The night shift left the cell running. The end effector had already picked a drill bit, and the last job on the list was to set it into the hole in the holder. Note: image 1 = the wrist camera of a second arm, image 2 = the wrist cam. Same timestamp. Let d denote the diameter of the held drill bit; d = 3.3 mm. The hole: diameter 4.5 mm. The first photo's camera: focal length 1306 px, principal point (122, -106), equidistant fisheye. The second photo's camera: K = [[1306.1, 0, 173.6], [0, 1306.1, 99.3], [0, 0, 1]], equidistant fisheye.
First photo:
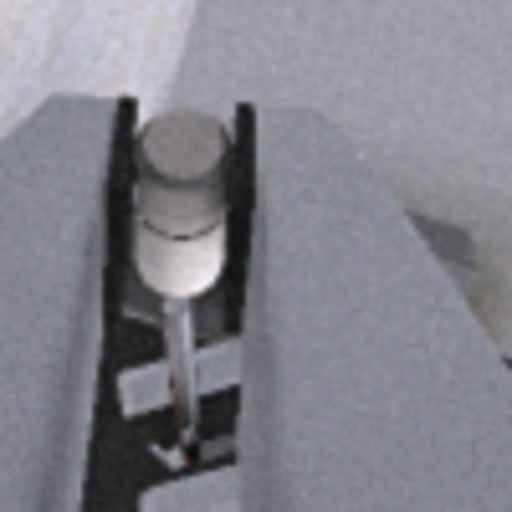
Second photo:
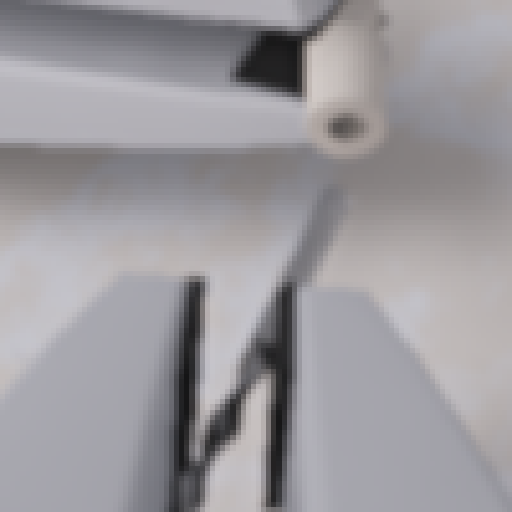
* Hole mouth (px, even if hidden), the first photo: (179, 257)
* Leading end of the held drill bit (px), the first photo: (176, 302)
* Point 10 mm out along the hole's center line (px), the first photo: (177, 295)
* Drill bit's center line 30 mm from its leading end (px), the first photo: (189, 455)
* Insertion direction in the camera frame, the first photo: [-0.02, -0.66, -0.75]
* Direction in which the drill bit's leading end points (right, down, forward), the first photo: [-0.08, -0.86, -0.50]
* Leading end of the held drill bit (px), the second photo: (338, 196)
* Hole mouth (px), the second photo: (346, 128)
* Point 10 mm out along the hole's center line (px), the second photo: (346, 194)
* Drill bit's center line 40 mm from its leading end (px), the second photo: (186, 498)
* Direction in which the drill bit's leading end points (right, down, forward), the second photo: [0.41, -0.62, 0.67]
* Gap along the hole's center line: 10 mm
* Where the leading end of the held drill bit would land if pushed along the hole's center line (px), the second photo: (338, 129)
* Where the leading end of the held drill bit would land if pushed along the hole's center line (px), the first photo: (178, 264)
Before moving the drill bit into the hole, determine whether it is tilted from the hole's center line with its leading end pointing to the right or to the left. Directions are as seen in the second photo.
Right
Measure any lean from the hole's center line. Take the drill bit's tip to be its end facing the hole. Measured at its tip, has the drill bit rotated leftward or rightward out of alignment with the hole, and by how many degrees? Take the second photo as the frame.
Rightward, 19°
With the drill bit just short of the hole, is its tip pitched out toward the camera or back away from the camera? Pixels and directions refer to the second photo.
Back away from the camera
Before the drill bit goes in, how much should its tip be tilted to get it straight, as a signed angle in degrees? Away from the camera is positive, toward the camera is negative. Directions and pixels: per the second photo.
-3°
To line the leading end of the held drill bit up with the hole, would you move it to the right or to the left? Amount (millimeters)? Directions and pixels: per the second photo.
Right, 1 mm
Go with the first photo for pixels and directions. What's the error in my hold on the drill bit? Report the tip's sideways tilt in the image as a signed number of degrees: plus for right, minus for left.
-5°
